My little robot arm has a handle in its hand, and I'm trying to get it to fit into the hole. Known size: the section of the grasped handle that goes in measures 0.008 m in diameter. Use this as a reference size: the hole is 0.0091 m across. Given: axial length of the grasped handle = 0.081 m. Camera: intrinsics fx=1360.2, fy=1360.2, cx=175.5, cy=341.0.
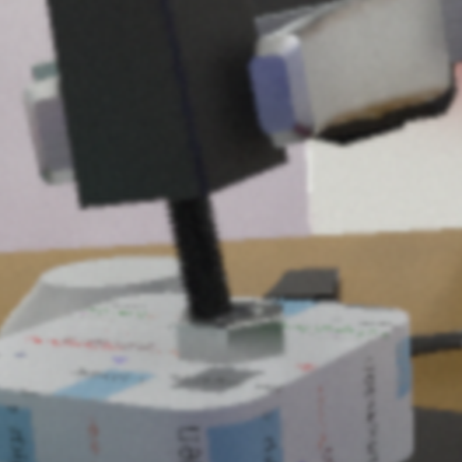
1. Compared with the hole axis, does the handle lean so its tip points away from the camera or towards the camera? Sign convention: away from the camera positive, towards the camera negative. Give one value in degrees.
0

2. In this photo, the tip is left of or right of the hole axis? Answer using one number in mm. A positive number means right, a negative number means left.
-3

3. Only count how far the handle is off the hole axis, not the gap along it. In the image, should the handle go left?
No

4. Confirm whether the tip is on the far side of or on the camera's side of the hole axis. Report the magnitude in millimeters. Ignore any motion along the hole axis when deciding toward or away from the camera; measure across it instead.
Hard to tell from this view: probably between 8 mm to the camera's side and 4 mm to the far side. A closer look or another angle would help.

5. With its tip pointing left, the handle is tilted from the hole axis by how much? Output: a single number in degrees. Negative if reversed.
-7
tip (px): (211, 315)
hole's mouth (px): (229, 312)
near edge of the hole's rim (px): (230, 318)
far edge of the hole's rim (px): (229, 306)
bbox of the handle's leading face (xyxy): [188, 308, 234, 322]

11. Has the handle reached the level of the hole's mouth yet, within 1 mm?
yes
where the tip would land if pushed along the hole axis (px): (211, 319)
